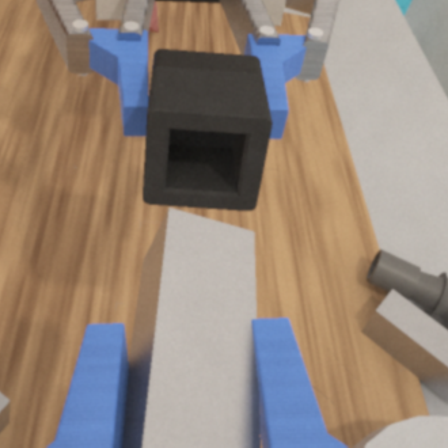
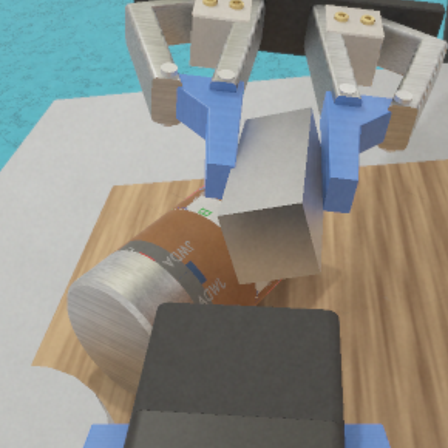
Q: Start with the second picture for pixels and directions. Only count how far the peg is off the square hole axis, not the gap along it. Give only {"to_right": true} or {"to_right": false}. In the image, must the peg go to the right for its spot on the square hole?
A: {"to_right": false}
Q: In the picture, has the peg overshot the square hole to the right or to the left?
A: It has overshot to the right.
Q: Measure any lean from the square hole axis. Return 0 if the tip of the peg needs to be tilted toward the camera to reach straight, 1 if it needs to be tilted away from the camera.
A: 1
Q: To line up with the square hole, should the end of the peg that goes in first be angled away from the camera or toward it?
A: away
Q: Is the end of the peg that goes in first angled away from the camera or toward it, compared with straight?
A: toward
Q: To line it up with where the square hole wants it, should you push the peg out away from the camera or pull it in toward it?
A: Push out
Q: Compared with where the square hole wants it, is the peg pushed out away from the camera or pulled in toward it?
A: Pulled in
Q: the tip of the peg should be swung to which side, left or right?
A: right
